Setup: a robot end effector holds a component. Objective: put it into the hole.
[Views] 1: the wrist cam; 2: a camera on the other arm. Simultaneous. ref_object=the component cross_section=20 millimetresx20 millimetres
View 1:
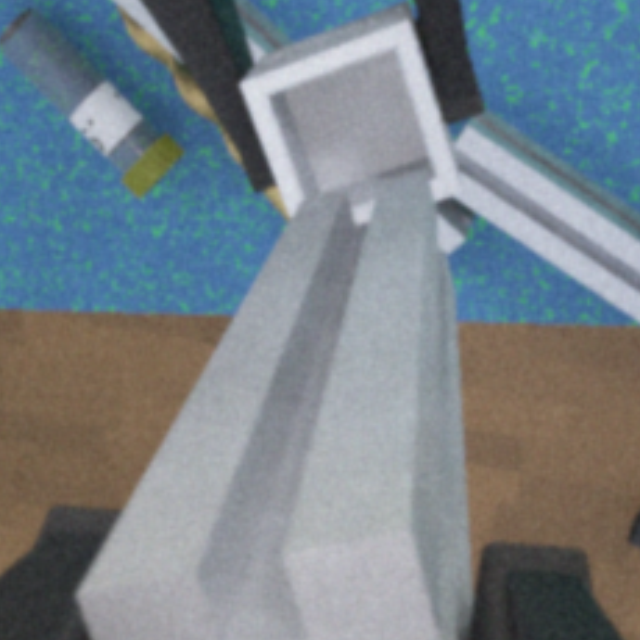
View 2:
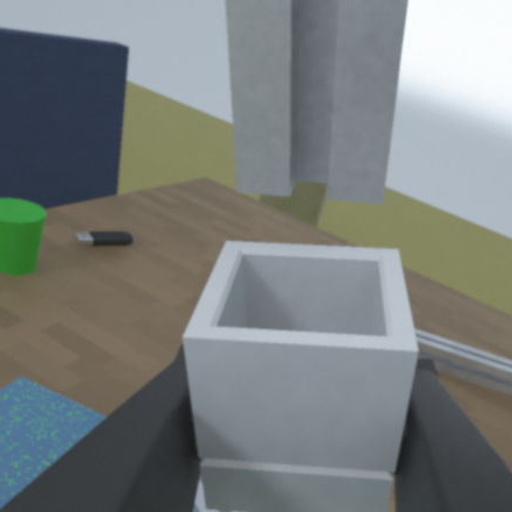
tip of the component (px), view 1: (378, 248)
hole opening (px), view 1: (352, 138)
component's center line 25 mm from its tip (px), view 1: (370, 287)
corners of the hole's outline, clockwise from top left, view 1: (266, 96), (394, 49), (436, 179), (313, 222)
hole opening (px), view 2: (306, 286)
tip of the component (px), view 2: (318, 171)
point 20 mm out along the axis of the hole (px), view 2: (311, 135)
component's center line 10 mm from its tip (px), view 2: (321, 99)
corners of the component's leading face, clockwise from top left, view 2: (266, 145), (387, 153), (382, 203), (237, 192)
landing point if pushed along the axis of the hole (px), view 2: (315, 241)
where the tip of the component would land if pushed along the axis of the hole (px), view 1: (380, 229)
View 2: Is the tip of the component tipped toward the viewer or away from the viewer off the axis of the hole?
away
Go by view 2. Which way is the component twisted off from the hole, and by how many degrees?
Clockwise, 5°
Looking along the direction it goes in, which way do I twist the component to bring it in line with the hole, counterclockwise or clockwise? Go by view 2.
Twist it 5° counterclockwise.
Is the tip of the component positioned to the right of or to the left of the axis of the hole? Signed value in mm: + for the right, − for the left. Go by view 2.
1
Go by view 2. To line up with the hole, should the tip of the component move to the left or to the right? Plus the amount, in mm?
1 mm left
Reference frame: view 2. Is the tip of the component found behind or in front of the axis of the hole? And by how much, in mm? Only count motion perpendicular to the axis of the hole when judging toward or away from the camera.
15 mm behind
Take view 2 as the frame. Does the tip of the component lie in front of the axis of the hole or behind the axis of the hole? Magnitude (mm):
15 mm behind
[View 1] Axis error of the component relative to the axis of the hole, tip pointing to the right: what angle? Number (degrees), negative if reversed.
1
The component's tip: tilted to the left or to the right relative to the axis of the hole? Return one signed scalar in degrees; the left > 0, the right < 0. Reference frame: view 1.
-1
